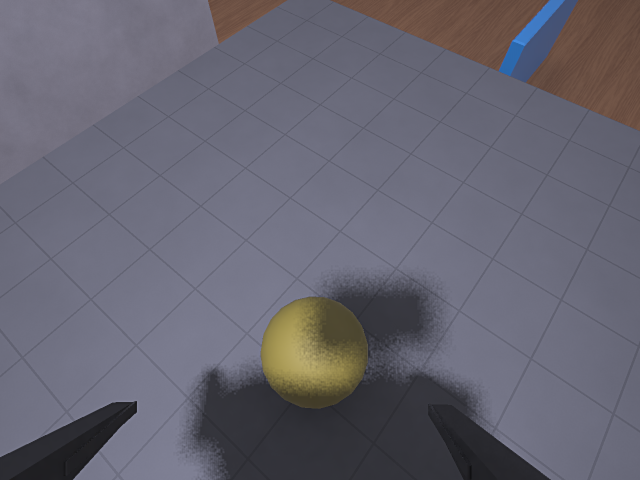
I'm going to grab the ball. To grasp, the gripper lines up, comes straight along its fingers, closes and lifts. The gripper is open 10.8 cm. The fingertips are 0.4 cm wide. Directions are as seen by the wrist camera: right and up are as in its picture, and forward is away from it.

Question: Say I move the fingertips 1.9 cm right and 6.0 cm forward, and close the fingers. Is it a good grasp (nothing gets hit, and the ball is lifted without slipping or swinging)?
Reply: Yes.

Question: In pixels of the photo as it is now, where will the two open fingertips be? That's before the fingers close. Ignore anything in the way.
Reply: (227, 357) and (430, 358)

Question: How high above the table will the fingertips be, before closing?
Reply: 3.6 cm
